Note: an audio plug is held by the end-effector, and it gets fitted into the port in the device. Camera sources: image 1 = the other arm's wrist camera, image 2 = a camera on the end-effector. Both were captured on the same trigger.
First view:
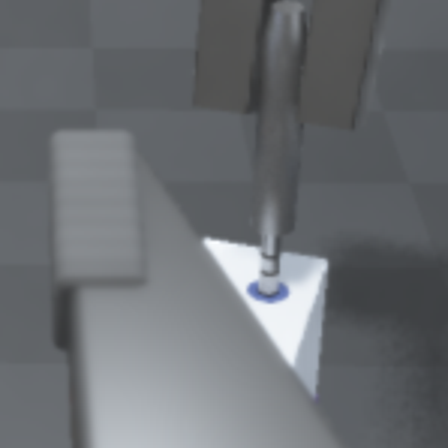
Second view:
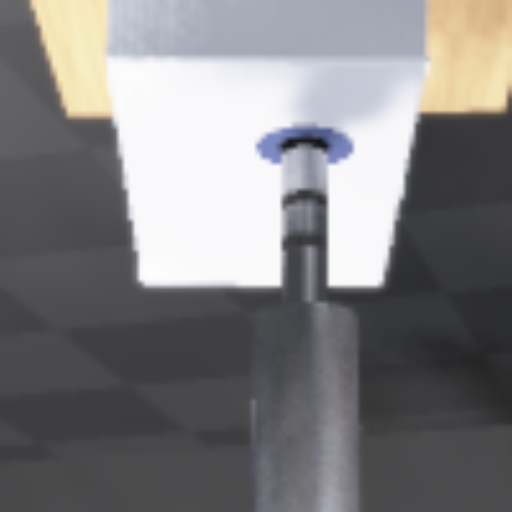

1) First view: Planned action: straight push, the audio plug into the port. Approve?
Yes. It's lined up and straight, so push it straight in.
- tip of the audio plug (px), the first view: (267, 290)
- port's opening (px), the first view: (268, 291)
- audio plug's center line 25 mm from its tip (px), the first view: (276, 170)
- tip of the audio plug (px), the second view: (304, 149)
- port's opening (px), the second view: (304, 147)
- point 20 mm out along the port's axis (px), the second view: (306, 393)
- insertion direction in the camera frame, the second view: [0.01, -0.91, 0.42]
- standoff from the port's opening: 0.2 mm
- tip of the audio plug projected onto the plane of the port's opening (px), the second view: (304, 148)
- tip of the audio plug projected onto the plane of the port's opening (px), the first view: (267, 291)
